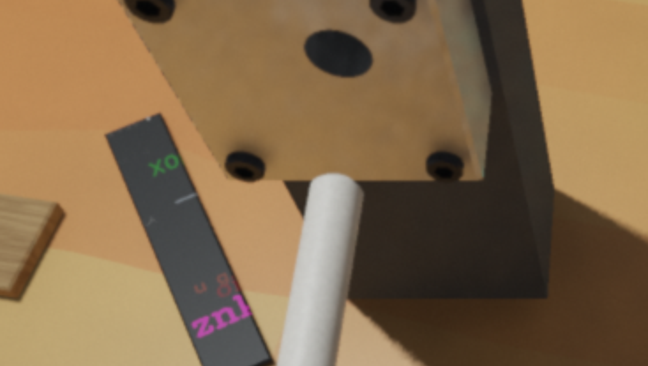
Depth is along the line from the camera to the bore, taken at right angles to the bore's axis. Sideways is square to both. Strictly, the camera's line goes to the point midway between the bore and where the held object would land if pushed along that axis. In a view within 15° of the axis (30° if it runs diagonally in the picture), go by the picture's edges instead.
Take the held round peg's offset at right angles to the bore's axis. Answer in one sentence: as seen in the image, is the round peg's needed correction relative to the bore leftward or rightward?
Its needed correction is leftward.

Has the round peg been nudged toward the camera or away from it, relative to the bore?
Away from it

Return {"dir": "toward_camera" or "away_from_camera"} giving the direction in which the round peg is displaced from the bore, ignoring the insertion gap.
{"dir": "away_from_camera"}

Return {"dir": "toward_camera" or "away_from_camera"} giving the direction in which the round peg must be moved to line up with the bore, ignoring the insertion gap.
{"dir": "toward_camera"}
